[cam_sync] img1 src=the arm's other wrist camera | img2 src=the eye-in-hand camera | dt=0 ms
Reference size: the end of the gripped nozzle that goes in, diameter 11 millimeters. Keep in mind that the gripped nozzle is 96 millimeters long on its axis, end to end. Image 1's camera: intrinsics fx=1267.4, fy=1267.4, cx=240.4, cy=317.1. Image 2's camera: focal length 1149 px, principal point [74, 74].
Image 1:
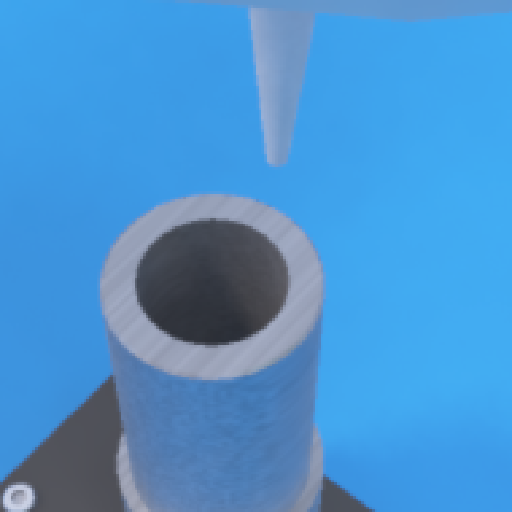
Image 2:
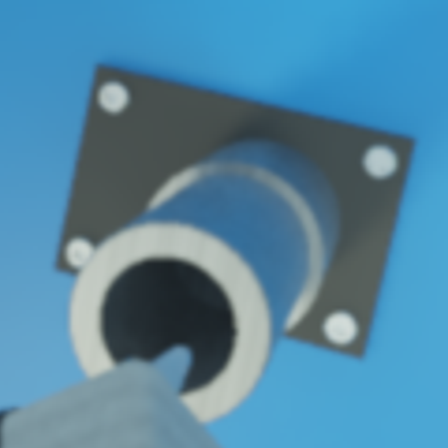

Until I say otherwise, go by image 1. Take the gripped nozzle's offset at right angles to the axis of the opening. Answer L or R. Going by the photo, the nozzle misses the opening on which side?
R

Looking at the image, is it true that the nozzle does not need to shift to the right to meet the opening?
Yes
